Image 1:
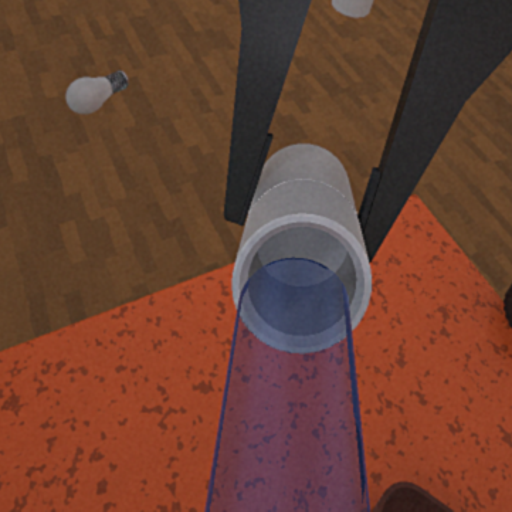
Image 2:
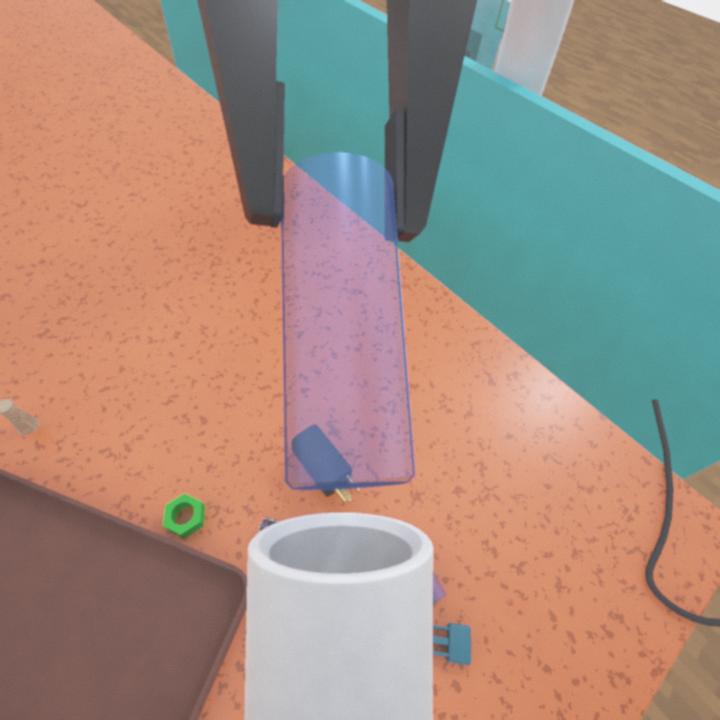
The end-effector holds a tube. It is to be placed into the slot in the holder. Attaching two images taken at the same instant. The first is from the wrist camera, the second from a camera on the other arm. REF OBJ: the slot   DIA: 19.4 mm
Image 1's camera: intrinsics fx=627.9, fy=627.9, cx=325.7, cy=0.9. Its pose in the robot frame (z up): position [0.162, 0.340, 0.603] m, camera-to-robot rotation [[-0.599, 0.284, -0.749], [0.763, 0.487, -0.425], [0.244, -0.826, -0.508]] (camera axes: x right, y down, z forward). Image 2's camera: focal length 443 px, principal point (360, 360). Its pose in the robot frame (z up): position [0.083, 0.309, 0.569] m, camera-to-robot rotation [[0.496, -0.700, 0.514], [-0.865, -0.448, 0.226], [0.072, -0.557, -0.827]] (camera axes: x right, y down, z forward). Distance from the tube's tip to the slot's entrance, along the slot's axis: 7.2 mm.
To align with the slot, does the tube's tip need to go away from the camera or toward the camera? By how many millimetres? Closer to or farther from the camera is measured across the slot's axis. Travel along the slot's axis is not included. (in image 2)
0.4 mm toward
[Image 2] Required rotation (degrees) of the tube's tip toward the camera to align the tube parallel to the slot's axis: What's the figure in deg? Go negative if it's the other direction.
-10.4
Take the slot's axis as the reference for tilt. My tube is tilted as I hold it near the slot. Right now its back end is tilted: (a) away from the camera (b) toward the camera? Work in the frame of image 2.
a
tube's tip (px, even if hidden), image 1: (294, 304)
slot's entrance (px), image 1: (302, 284)
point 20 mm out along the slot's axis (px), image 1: (301, 346)
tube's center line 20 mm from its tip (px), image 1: (291, 403)
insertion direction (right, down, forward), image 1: [-0.03, 0.00, 1.00]
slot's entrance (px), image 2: (341, 538)
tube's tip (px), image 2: (350, 485)
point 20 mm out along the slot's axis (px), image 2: (342, 392)
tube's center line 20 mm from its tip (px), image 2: (344, 345)
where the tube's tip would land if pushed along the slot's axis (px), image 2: (350, 537)
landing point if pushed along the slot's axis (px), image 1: (294, 284)
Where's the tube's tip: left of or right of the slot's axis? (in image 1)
left
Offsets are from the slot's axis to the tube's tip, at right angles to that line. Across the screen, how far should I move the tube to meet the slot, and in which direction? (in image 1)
1.3 mm to the right
